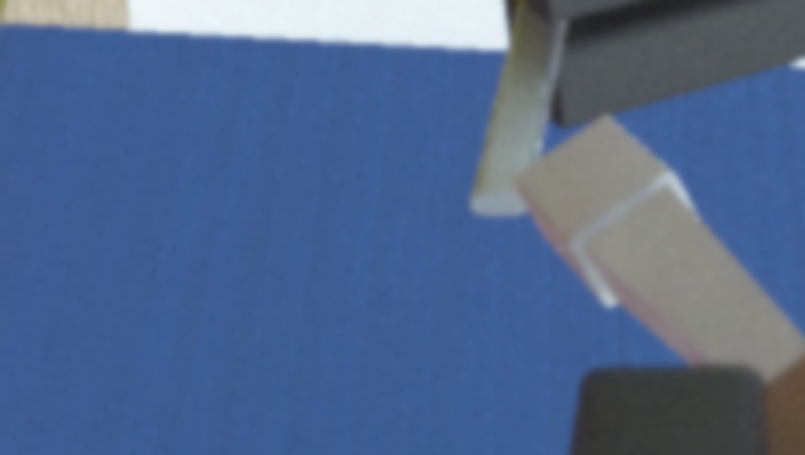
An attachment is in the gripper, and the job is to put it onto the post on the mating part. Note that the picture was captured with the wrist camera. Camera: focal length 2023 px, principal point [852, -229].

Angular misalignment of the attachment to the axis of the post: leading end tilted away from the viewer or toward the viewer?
Away

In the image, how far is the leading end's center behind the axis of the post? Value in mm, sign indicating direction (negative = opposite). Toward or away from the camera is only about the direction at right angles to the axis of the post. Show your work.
Leading end at [576, 176], post at [499, 204]
Gap along the axis ≈ 5.8 mm
Pushed straight on, it lands at [583, 134]
Its miss has a component of 83.9 px toward the viewer
Scale that way ≈ 8.45 px/mm
Offset = 83.9 / 8.45 = 9.9 mm
Answer: -9.9

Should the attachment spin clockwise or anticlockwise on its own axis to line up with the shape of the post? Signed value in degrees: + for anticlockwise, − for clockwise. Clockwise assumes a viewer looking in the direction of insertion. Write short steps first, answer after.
Across its leading end, its midline runs from [527, 209] to [624, 143]
Matched to the post, that would run from [521, 191] to [630, 161]
So it's rolled about 21° anticlockwise
Answer: -21

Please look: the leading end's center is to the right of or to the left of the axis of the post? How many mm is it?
Right, 6.3 mm

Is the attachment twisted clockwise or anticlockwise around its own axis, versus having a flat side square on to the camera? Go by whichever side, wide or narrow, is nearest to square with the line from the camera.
Clockwise

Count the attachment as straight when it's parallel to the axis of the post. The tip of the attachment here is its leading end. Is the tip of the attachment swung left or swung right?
It's swung left.

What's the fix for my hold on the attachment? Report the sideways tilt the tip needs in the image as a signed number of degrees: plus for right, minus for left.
21°

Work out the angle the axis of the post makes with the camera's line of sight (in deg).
42 degrees

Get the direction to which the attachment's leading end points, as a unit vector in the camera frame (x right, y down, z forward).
[-0.44, -0.14, 0.89]
